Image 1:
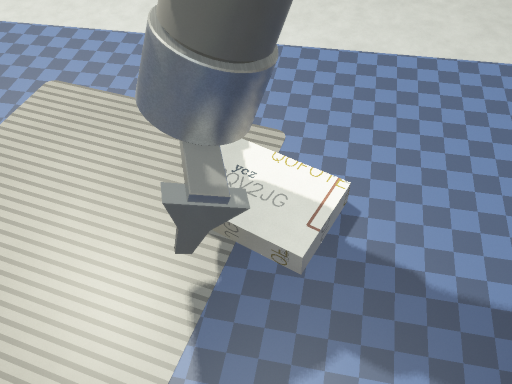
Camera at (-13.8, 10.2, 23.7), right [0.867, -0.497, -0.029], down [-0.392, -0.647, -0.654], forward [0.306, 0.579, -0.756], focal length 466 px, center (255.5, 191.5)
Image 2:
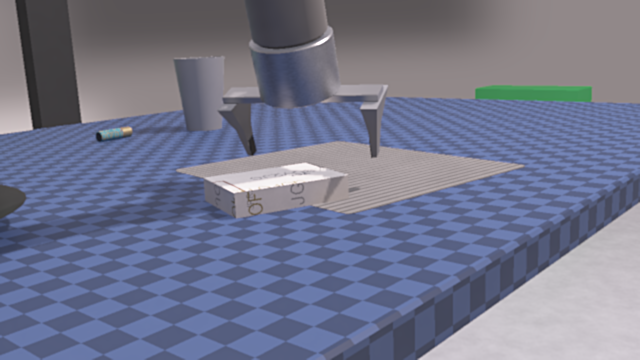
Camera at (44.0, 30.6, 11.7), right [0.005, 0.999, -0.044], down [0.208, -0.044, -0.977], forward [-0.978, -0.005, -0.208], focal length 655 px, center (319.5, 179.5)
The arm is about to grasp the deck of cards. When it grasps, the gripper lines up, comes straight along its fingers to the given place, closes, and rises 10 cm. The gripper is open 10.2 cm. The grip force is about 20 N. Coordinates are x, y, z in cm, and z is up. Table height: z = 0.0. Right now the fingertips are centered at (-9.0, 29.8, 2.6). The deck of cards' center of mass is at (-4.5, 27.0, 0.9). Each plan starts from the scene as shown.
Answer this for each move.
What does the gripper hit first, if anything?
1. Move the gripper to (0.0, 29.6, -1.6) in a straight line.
The deck of cards
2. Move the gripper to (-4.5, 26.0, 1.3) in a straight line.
The deck of cards
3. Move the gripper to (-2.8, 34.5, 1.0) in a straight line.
The deck of cards
